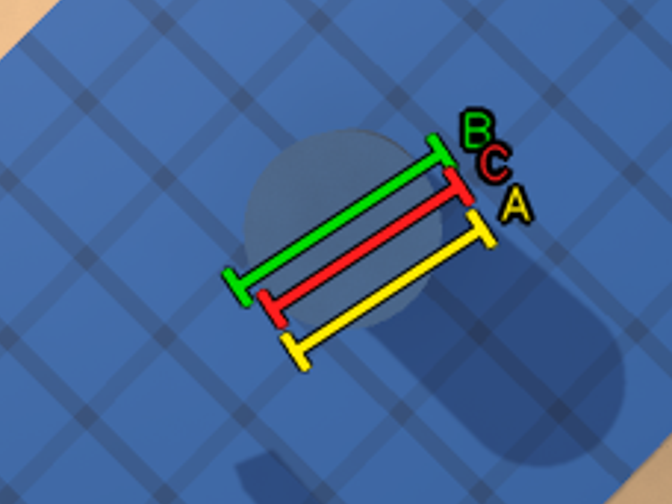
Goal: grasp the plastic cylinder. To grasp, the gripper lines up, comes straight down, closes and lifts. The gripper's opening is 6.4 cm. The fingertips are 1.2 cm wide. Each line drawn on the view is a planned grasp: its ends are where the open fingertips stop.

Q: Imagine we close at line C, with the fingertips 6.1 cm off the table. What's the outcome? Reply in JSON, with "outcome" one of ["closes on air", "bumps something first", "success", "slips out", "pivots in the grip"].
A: {"outcome": "success"}
